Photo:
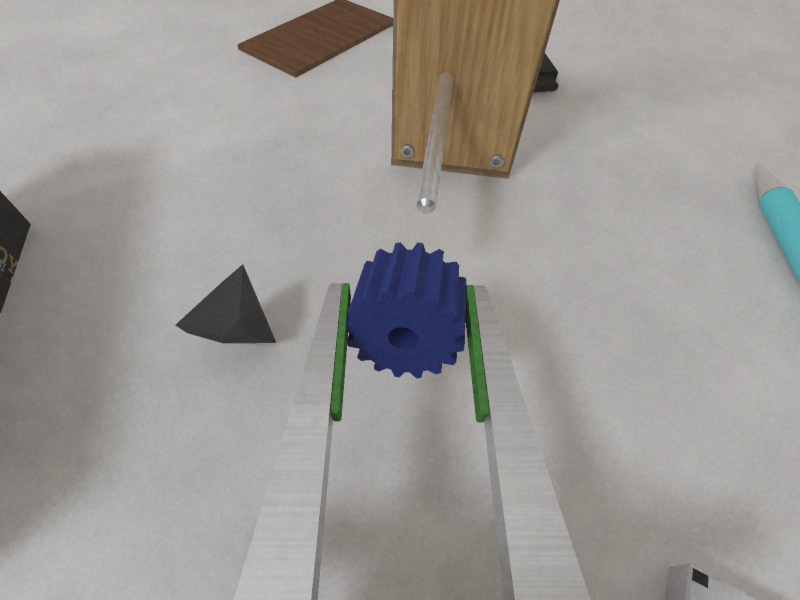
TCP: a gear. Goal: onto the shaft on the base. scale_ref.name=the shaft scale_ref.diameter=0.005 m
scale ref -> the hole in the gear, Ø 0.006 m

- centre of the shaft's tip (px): (425, 209)
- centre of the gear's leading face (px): (412, 287)
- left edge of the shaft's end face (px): (420, 208)
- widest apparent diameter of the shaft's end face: 10 px
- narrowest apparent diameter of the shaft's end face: 8 px
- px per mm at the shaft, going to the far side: 3.0
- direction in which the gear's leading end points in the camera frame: [0.14, -0.64, 0.75]
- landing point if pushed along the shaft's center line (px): (425, 208)
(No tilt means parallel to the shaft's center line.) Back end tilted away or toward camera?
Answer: toward
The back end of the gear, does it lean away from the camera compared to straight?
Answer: No
